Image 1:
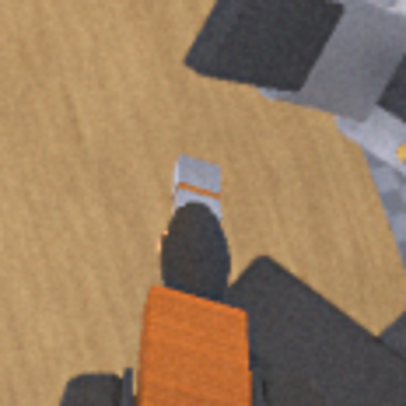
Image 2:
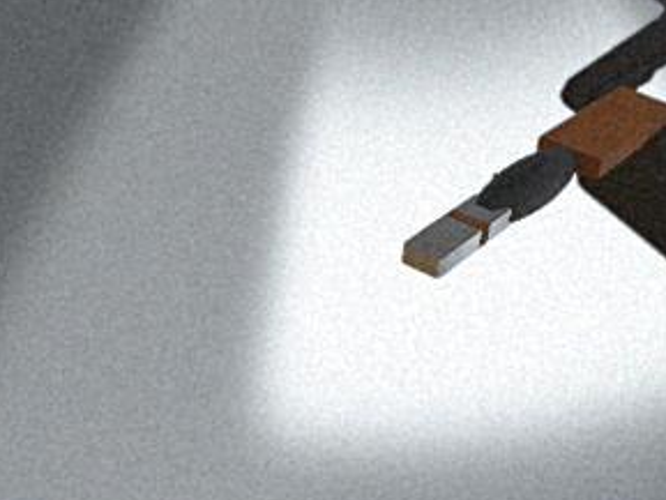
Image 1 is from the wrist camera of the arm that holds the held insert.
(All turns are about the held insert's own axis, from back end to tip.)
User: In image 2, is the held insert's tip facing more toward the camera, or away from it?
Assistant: Toward
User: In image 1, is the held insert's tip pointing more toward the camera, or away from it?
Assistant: Away
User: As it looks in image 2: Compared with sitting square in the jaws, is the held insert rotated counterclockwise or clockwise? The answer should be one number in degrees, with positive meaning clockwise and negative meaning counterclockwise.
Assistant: -17
